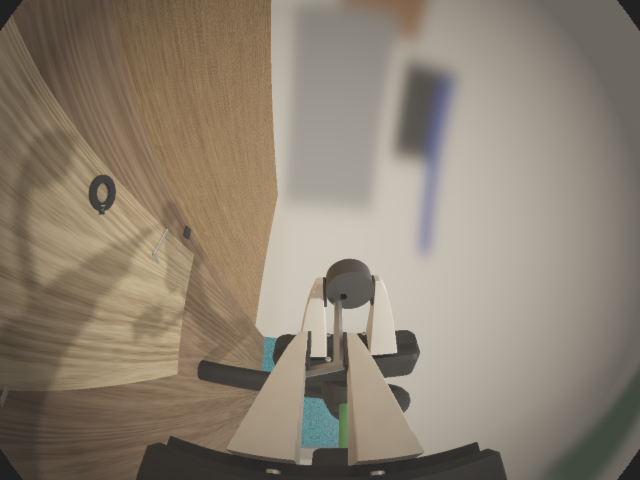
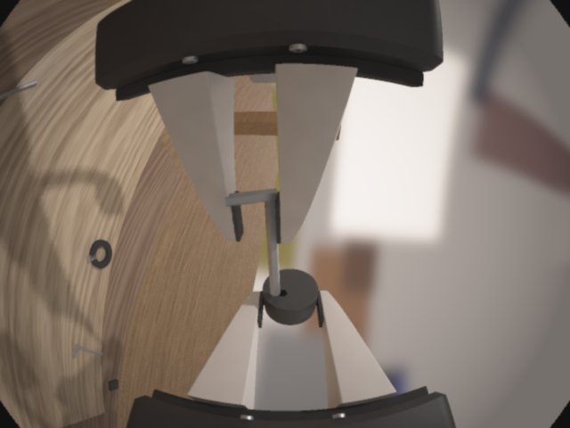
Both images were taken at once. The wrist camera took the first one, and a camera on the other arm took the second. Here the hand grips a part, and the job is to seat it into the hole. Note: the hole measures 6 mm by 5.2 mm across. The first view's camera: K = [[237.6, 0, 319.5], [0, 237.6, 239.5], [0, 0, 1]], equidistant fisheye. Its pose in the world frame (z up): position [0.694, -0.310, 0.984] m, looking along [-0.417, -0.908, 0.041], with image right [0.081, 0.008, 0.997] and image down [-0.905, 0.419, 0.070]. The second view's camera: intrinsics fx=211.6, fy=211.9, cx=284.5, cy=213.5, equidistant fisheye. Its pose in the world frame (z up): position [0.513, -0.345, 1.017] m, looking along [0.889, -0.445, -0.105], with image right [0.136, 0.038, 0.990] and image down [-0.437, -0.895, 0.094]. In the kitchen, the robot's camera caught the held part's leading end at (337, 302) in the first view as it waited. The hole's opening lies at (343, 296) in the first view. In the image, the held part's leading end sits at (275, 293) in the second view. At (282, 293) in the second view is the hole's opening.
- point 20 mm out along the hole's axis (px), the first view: (344, 318)
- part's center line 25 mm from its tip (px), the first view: (338, 326)
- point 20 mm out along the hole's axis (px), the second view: (282, 268)
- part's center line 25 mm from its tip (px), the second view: (273, 255)
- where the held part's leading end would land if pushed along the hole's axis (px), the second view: (275, 296)
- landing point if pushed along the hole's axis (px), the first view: (337, 300)
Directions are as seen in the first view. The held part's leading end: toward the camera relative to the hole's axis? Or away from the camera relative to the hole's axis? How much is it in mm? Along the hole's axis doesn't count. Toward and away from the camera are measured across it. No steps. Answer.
away, 3 mm
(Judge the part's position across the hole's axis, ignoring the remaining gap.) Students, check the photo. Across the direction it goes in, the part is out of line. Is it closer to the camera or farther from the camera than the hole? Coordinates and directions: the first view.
Farther
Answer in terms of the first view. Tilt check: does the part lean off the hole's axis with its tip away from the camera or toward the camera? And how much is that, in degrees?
away, 8°
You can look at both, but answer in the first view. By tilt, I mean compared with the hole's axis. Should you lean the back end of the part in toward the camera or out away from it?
away
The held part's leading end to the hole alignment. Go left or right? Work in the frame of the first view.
right
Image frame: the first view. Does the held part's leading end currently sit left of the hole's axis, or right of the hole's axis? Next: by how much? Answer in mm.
left, 4 mm
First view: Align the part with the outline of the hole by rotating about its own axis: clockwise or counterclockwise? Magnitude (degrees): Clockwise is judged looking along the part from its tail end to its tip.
Can't tell exactly from this view: probably between 49° clockwise and 17° clockwise. I'd look again from closer, or from another side.
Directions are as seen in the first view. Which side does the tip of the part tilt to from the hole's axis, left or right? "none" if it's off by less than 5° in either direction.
none
